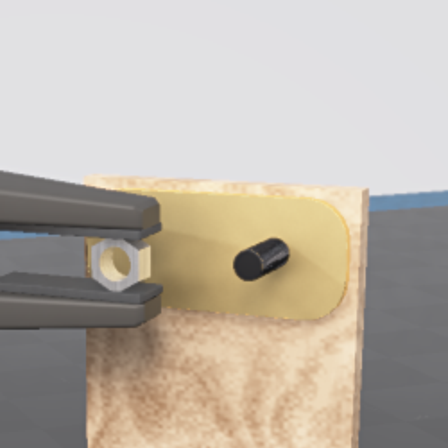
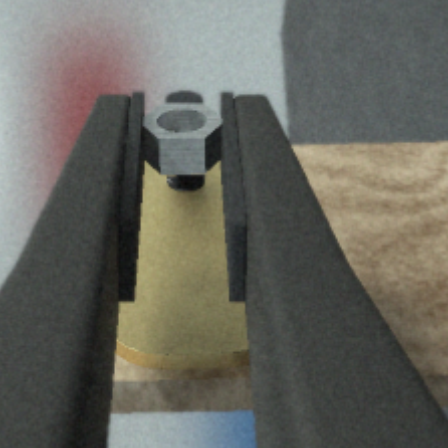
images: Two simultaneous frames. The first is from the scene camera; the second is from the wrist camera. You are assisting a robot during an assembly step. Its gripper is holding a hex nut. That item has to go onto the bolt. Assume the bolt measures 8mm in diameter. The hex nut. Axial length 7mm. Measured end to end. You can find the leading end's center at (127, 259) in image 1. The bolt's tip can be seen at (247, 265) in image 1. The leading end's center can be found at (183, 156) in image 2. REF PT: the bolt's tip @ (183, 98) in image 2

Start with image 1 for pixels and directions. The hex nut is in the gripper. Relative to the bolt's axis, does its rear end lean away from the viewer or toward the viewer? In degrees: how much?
Away, 1.0°
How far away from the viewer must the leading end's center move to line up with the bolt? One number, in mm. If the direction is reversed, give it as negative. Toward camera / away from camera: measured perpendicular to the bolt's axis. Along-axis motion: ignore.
-27
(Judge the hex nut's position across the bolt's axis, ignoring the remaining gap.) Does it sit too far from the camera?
Yes.
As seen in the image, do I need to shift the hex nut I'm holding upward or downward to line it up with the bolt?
downward
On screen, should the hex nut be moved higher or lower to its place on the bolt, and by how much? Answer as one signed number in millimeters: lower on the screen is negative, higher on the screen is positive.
-13 mm
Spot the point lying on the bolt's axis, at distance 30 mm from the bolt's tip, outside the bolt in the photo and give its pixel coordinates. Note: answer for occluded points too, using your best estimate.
(197, 289)
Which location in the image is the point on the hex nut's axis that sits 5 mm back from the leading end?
(118, 262)
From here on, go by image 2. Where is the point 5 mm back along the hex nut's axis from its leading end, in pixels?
(182, 130)
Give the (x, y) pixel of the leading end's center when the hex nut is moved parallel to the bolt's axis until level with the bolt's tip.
(183, 173)
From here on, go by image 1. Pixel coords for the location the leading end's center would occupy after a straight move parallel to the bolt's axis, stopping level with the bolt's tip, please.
(133, 256)
